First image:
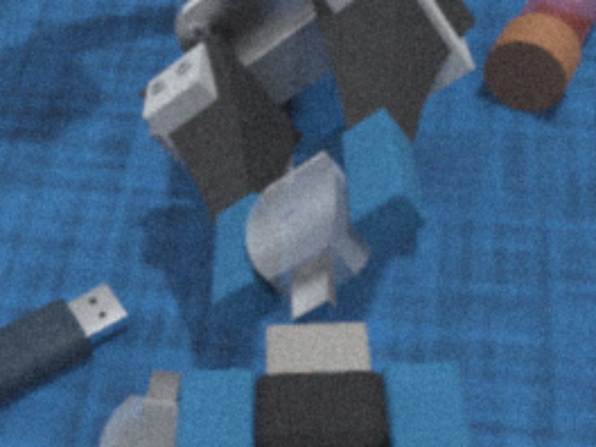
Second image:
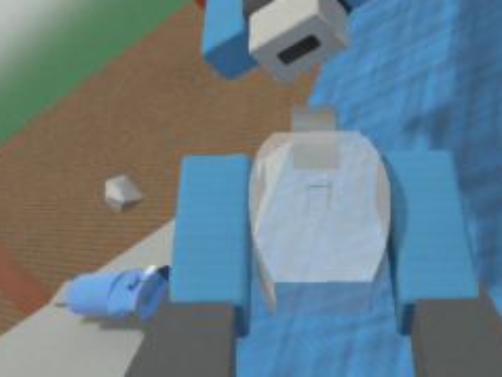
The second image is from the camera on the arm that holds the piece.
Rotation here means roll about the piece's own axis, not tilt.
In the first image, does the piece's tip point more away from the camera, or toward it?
Toward
